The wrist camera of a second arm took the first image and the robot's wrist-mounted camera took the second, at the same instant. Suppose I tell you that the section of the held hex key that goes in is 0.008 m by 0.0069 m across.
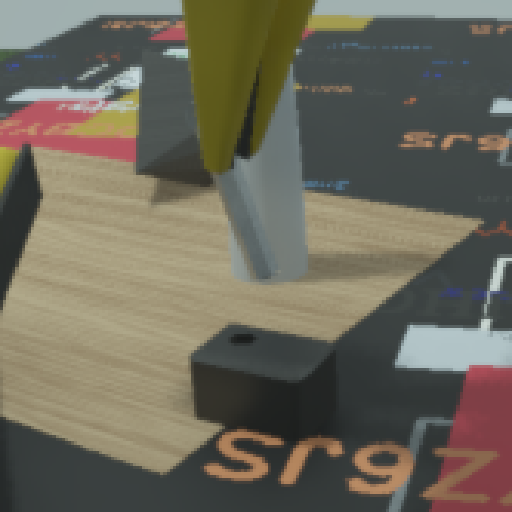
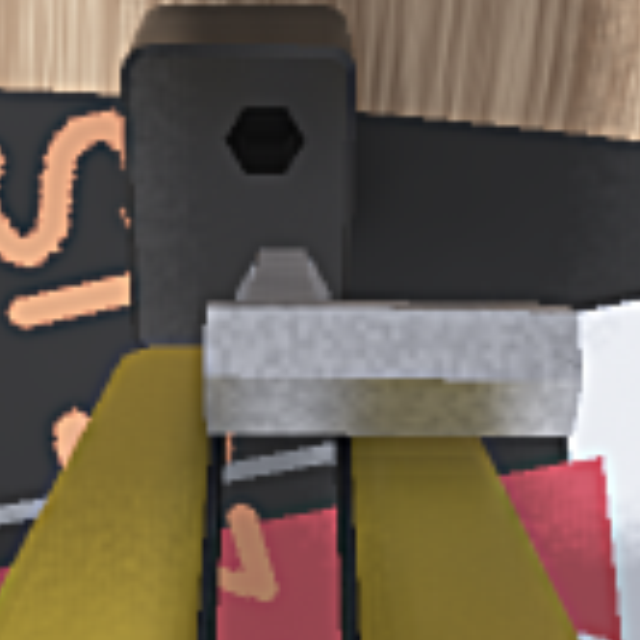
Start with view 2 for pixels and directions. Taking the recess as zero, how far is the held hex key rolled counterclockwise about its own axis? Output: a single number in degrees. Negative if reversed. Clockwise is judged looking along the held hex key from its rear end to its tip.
0
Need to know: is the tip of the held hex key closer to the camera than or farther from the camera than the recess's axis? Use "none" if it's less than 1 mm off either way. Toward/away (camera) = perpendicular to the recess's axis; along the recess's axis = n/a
farther
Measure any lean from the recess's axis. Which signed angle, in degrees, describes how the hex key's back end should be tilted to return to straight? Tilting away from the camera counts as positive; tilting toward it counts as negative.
+19°
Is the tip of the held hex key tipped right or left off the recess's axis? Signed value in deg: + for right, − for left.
+1
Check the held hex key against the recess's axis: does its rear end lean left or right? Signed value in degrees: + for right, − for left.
-1
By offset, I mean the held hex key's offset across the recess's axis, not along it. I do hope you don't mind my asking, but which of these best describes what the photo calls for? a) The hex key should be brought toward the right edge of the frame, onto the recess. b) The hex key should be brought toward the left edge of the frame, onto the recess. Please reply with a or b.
b
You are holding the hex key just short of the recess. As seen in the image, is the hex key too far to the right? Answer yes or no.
Yes
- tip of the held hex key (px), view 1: (265, 276)
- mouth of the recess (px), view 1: (242, 339)
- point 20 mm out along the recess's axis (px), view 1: (237, 272)
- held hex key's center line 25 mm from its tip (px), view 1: (233, 189)
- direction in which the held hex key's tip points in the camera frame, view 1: [0.32, 0.93, 0.20]
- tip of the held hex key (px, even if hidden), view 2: (283, 288)
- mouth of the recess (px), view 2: (265, 140)
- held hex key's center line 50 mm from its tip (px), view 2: (279, 376)
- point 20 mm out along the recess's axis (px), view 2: (261, 212)
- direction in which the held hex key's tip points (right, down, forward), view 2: [0.01, -0.18, 0.98]
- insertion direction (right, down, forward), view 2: [0.01, -0.50, 0.87]
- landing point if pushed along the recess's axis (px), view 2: (283, 209)
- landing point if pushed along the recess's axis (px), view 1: (270, 341)
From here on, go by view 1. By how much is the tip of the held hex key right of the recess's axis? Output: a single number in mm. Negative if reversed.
+7.4
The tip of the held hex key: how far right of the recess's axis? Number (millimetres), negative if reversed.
+7.4
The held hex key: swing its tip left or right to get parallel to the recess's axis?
left
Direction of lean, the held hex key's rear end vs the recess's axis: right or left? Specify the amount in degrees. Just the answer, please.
left, 17 degrees
